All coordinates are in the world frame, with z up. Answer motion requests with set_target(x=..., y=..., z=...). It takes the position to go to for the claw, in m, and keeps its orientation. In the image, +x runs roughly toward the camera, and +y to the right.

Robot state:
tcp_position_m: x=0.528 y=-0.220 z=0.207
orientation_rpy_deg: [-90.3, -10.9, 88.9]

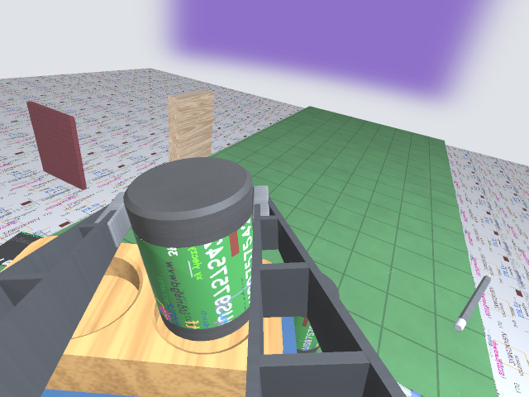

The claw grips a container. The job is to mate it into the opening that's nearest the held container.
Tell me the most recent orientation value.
[-90.3, -10.9, 88.9]
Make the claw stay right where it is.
set_target(x=0.528, y=-0.220, z=0.207)
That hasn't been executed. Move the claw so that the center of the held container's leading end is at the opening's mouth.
set_target(x=0.525, y=-0.222, z=0.200)
